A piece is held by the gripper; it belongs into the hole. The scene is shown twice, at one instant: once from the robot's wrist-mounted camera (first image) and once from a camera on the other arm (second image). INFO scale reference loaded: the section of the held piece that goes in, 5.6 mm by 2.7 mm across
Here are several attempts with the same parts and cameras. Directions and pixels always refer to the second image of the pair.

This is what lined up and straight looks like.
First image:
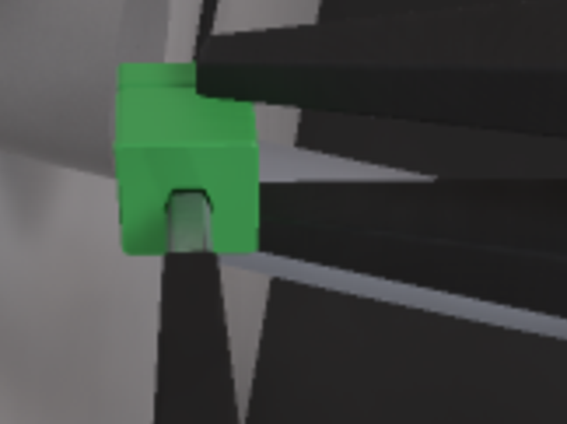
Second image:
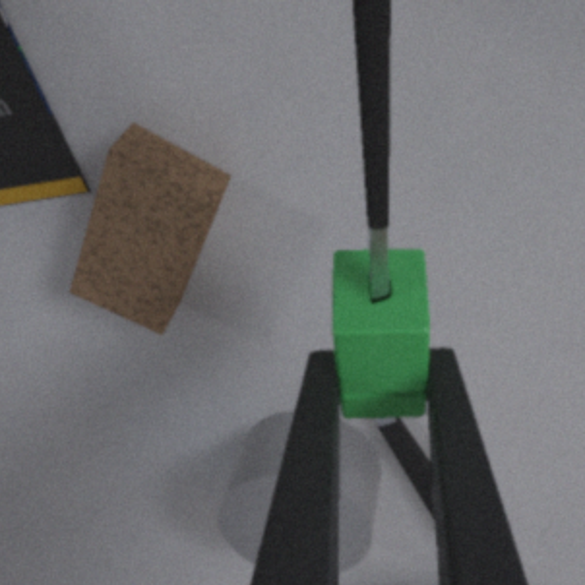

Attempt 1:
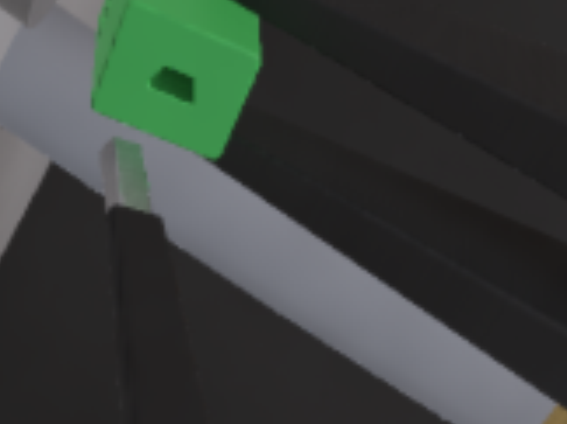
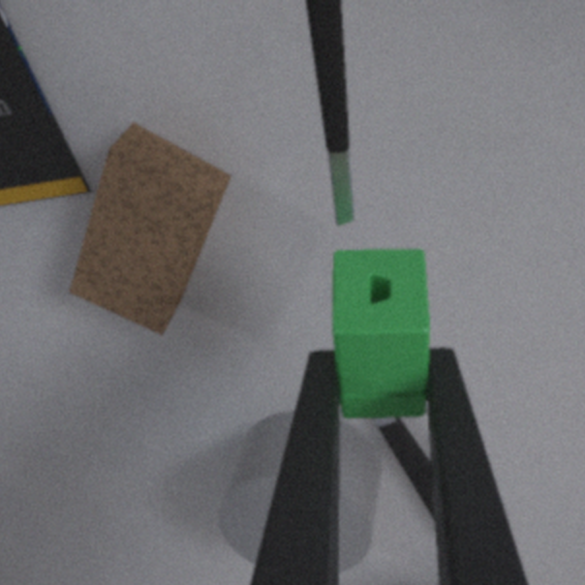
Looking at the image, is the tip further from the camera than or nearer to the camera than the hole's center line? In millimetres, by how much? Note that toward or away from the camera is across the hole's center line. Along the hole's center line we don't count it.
4.8 mm further

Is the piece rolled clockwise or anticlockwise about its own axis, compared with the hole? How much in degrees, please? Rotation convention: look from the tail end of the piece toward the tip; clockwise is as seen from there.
1° anticlockwise

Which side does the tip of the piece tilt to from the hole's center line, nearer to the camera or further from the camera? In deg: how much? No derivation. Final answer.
7° further

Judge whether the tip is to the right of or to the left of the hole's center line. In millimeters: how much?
4.6 mm left
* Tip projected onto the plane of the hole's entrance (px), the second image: (349, 266)

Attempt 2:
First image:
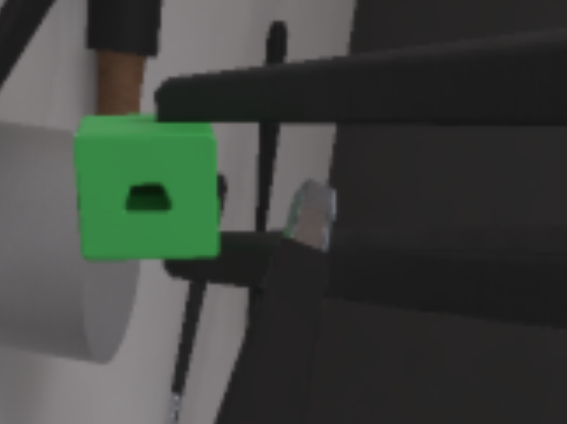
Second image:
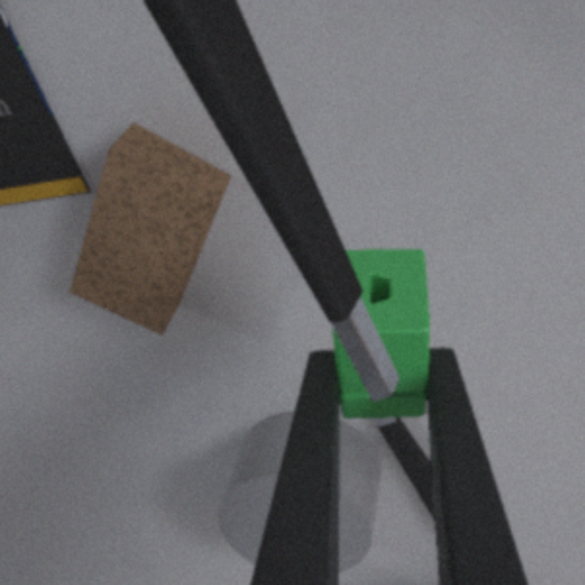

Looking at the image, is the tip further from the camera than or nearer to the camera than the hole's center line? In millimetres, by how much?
21.2 mm nearer

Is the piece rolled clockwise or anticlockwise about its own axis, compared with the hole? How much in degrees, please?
20° clockwise

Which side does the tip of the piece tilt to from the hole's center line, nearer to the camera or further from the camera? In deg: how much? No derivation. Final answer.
14° nearer

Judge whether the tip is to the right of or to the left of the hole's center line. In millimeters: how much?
0.7 mm right
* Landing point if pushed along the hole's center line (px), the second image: (387, 399)

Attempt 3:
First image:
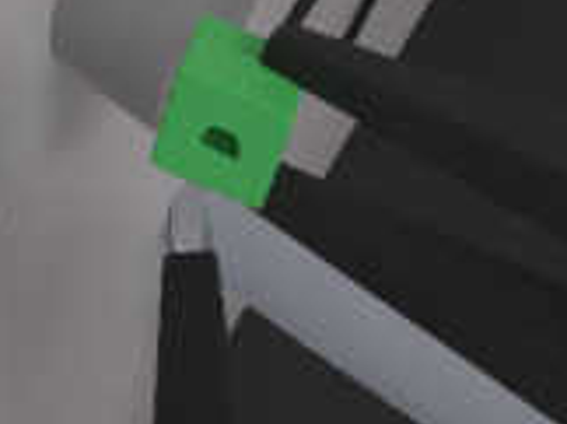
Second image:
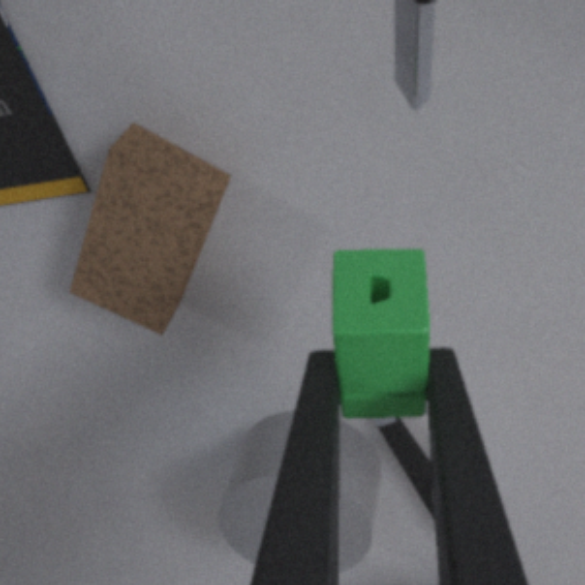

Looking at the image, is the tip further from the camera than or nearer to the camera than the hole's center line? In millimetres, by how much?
1.5 mm further

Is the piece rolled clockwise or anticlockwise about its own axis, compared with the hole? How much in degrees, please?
24° anticlockwise

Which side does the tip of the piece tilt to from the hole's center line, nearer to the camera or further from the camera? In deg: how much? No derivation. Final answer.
10° further

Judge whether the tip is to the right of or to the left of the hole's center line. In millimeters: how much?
4.7 mm right
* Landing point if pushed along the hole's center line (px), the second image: (410, 280)

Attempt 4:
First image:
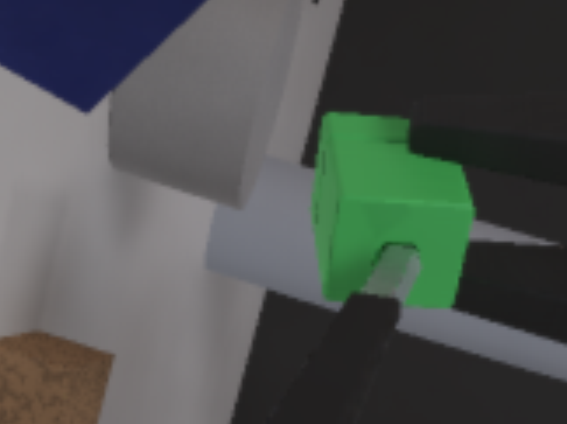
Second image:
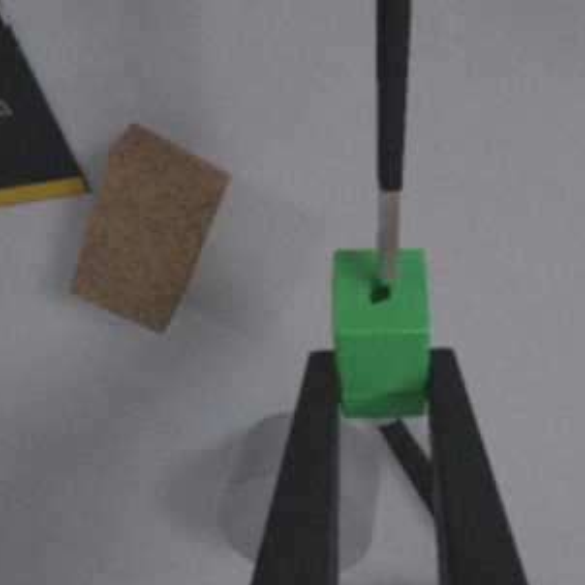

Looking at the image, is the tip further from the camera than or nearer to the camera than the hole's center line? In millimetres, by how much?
0.1 mm nearer

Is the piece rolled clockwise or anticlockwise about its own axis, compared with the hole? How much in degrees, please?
5° anticlockwise

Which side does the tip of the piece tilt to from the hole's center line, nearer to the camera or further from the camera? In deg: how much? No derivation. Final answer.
21° nearer

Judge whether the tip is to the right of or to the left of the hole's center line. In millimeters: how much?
1.2 mm right
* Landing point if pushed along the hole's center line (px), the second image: (387, 288)
